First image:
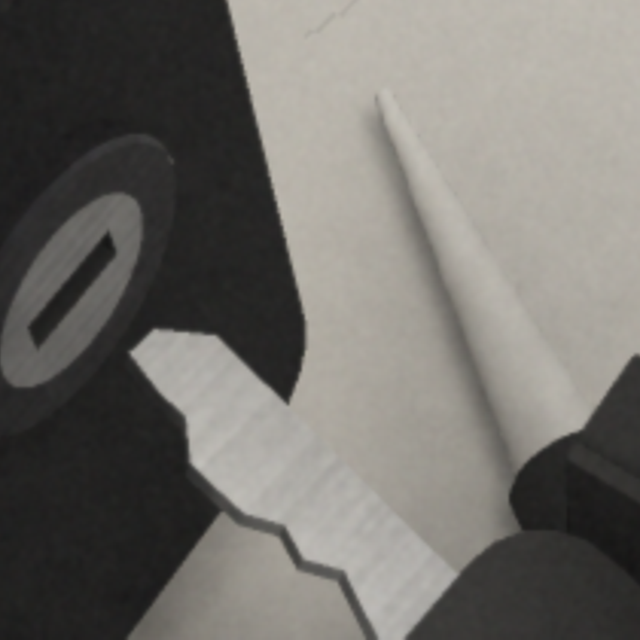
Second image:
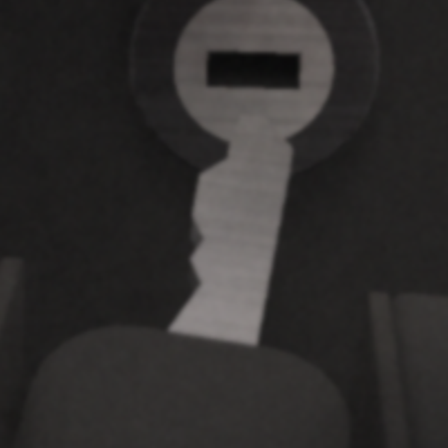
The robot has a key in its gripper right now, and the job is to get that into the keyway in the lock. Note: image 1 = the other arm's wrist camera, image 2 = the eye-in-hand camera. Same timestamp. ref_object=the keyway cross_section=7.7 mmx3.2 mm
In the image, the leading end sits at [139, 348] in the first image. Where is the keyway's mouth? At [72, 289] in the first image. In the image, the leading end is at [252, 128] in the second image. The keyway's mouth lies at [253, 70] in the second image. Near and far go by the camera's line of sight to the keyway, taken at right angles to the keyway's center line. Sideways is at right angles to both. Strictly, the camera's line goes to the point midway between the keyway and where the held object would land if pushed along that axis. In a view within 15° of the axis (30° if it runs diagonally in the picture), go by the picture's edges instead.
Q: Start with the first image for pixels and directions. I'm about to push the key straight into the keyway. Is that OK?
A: No. Tilt the key's back end 12° up in the image and 15° towards the camera, pivoting on its leading end. Turn it 4° counterclockwise, as seen from its back end. Move the key 0.0008 m up in the image and 0.0029 m towards the camera. Then slide it straight in.
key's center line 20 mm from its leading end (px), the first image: [373, 582]
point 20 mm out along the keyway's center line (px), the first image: [331, 453]
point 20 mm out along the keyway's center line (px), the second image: [250, 179]
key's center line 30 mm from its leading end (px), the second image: [188, 426]
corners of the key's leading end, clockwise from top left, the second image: [241, 114], [267, 118], [264, 142], [238, 138]
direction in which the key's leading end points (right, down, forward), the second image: [0.17, -0.81, 0.57]
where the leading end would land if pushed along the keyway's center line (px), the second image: [253, 105]
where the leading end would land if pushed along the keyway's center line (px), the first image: [82, 311]
